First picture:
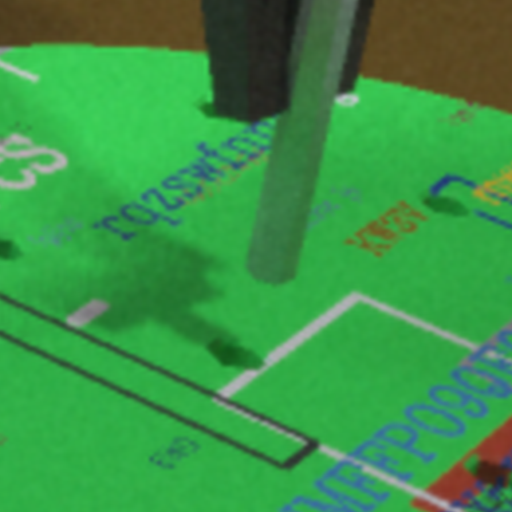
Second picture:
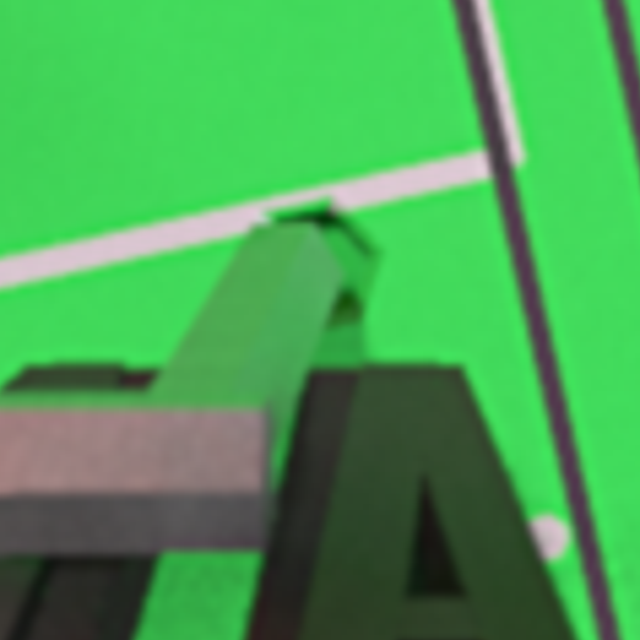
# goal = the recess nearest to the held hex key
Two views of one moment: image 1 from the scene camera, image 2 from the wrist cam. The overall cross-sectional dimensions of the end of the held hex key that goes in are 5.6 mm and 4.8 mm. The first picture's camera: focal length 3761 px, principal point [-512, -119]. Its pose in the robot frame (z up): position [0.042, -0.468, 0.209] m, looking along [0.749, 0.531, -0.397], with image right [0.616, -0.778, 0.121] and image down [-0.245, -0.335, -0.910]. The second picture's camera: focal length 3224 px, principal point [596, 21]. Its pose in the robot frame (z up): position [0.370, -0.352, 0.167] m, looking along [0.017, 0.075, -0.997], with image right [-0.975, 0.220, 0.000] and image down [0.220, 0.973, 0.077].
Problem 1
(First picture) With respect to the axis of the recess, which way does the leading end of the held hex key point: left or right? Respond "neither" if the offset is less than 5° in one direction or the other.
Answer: neither
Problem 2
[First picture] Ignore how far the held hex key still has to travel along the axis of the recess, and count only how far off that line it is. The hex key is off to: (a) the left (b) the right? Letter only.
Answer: b
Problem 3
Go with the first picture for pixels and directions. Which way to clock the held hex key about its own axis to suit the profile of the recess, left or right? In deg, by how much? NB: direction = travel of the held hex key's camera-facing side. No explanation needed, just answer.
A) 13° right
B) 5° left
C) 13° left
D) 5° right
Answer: A
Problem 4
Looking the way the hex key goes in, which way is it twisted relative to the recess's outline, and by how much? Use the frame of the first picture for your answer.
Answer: Clockwise, 13°
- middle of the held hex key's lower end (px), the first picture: [269, 274]
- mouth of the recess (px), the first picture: [238, 353]
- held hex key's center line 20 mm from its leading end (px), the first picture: [305, 111]
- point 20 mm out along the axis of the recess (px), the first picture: [276, 193]
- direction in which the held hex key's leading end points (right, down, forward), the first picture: [-0.11, 0.91, 0.40]
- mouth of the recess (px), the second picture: [310, 266]
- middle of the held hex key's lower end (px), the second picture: [284, 272]
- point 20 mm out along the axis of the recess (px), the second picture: [270, 336]
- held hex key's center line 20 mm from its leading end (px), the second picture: [245, 351]
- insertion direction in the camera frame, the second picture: [0.00, -0.08, 1.00]
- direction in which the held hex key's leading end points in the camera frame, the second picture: [-0.02, -0.08, 1.00]
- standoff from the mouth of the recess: 10.6 mm
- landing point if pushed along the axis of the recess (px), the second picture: [304, 240]
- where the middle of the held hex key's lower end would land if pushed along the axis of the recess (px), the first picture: [249, 358]
